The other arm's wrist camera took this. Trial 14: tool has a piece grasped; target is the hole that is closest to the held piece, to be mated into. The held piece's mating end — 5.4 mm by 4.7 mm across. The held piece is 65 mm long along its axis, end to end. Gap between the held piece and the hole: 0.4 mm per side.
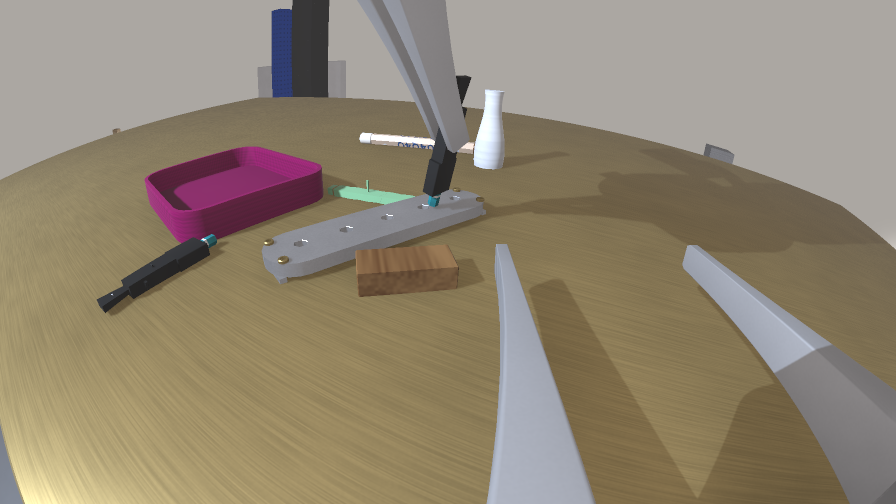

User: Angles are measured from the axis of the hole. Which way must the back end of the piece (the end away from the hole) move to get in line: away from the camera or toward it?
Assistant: Away from the camera

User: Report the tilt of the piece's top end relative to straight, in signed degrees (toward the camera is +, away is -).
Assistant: +9°

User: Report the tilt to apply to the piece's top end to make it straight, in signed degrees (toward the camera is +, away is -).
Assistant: -9°

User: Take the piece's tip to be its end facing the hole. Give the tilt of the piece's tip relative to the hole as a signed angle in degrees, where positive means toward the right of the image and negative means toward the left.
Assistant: -9°

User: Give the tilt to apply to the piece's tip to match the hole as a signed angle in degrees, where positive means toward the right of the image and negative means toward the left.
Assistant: +9°

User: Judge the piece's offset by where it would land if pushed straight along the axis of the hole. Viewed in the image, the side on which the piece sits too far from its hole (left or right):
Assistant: Right

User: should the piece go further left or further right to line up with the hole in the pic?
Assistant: further left

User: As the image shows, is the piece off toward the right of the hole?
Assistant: Yes
